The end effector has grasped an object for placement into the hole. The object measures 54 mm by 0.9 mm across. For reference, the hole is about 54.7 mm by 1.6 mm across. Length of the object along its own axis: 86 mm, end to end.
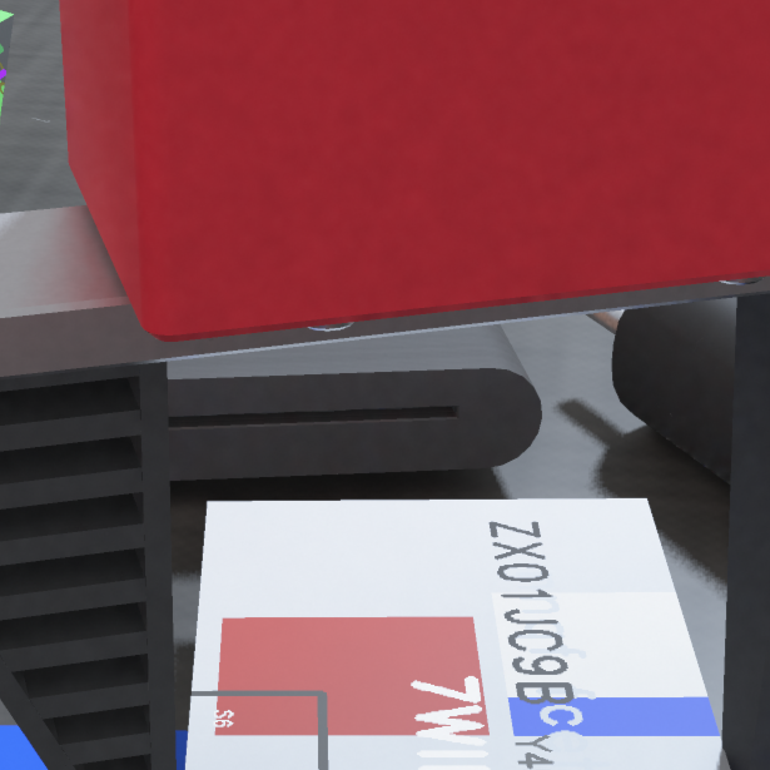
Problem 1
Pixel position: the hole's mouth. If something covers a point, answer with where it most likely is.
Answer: [255, 420]

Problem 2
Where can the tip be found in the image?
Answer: [425, 502]

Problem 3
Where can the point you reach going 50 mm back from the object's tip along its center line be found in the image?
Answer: [451, 733]

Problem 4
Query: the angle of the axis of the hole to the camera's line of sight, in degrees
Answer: 27°

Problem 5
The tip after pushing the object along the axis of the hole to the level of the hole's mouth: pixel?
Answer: [391, 413]

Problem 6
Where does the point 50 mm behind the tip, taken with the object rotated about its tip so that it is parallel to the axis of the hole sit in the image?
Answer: [515, 732]

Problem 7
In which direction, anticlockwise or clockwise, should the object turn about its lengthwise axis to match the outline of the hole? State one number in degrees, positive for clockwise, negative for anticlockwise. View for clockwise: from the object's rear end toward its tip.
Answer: 2

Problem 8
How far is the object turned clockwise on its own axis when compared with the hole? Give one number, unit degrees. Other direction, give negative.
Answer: -2

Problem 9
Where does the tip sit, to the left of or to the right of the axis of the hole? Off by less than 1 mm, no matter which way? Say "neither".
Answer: Right

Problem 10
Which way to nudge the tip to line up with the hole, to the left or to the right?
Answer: Left

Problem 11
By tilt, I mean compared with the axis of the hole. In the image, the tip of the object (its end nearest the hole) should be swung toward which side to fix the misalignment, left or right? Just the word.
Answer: left

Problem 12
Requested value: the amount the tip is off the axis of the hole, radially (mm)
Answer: 18.4 mm
